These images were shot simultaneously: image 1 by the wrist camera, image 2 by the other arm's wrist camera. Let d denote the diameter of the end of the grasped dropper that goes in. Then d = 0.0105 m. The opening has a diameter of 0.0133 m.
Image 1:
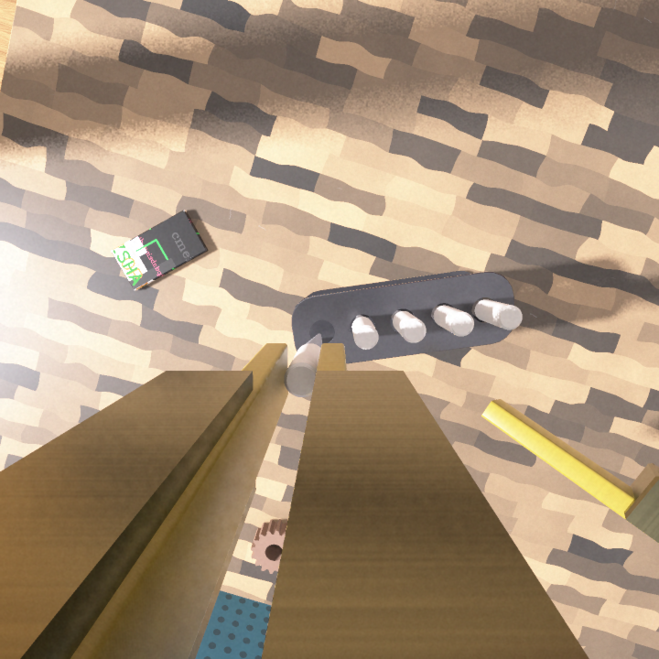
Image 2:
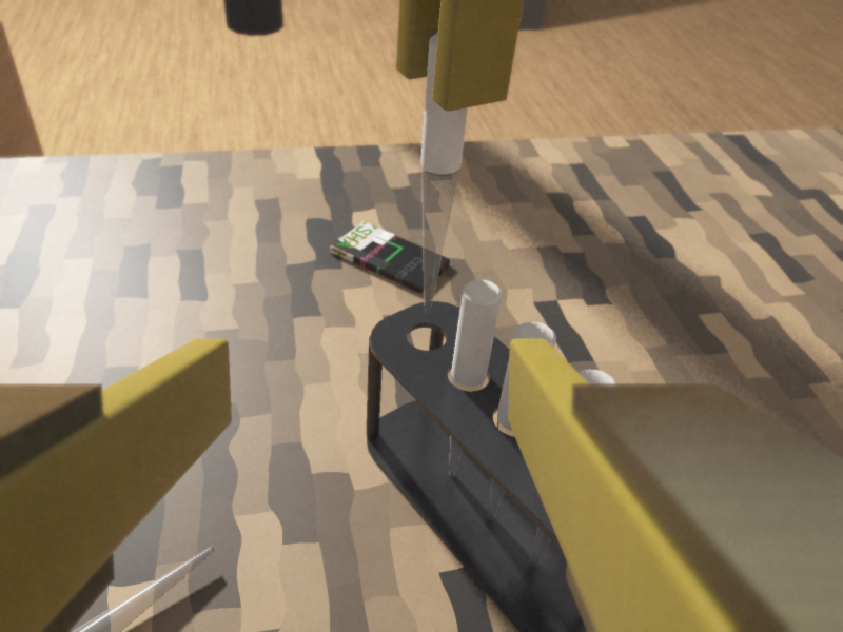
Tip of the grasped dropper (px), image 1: (319, 335)
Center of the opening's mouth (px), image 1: (322, 332)
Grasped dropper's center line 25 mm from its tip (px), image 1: (315, 344)
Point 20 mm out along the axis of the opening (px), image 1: (320, 338)
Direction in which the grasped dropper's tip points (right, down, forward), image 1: [0.02, -0.14, 0.99]
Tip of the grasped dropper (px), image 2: (427, 311)
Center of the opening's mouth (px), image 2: (426, 336)
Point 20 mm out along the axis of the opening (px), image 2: (431, 290)
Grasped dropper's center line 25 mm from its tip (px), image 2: (432, 249)
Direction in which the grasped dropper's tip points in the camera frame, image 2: [-0.06, 0.75, 0.65]
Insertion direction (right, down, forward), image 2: [-0.07, 0.75, 0.66]
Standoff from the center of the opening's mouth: 10.1 mm
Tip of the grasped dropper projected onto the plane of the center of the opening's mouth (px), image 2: (424, 334)
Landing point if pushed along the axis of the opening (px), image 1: (320, 332)
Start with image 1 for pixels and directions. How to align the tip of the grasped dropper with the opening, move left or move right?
Right
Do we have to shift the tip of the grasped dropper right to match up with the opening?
Yes
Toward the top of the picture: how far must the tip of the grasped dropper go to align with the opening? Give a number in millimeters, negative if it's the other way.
0.0
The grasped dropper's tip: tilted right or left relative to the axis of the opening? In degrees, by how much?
Right, 0.6°
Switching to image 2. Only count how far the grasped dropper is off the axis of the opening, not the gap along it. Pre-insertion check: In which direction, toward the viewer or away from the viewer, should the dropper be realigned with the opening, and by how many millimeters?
Toward the viewer, 0.9 mm
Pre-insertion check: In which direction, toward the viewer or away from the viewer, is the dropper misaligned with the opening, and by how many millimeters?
Away from the viewer, 0.9 mm
